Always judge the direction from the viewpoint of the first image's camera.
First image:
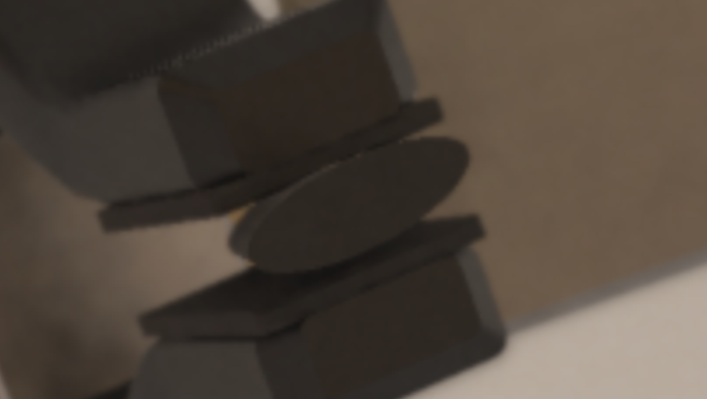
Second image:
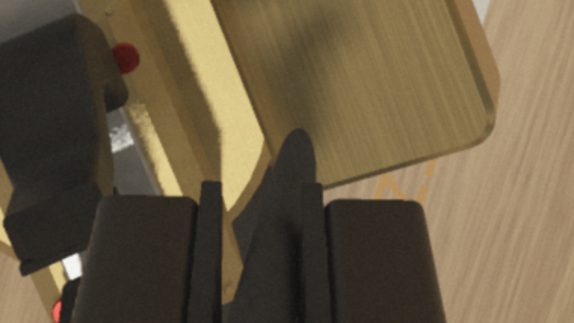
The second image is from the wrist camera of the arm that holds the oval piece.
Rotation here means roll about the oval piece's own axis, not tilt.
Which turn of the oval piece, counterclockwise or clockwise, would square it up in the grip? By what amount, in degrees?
5° clockwise
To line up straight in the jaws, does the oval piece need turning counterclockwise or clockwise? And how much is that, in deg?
5° clockwise
